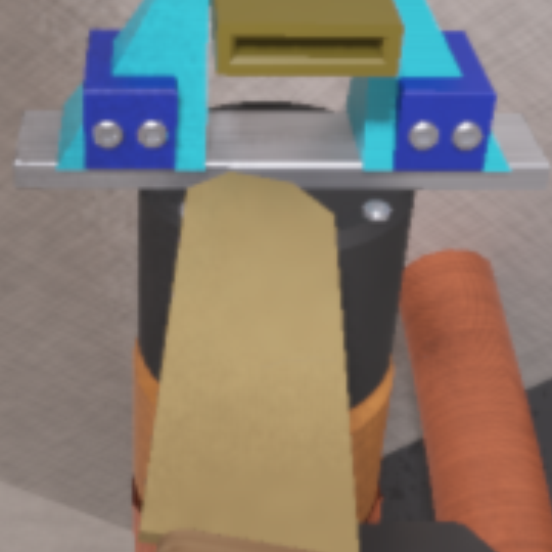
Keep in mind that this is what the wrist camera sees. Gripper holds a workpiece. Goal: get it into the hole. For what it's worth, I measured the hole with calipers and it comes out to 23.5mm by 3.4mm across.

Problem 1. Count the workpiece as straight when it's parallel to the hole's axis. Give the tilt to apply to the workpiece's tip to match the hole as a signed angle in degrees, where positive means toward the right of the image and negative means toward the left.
-4°

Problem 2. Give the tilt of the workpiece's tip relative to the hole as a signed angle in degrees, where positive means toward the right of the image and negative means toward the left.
+4°

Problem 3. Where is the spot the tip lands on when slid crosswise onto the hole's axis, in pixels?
(322,108)

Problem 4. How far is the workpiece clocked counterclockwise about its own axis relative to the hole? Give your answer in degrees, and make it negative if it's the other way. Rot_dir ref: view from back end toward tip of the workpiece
-8

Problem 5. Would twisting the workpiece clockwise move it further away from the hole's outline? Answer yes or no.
Yes

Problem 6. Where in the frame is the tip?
(260,179)

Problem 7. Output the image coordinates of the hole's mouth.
(309,50)

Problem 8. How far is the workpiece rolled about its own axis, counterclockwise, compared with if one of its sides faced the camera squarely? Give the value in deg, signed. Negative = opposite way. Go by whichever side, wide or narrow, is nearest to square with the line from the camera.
-10

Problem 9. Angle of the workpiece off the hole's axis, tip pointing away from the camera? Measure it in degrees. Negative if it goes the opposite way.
5

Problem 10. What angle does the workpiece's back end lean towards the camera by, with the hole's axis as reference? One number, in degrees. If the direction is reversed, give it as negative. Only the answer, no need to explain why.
5

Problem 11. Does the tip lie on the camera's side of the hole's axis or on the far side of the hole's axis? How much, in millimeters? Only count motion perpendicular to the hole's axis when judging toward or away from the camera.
10.3 mm to the far side

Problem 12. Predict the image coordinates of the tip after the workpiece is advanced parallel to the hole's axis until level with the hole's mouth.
(252,117)

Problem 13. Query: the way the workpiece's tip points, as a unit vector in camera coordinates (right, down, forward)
[0.08, -0.48, 0.88]
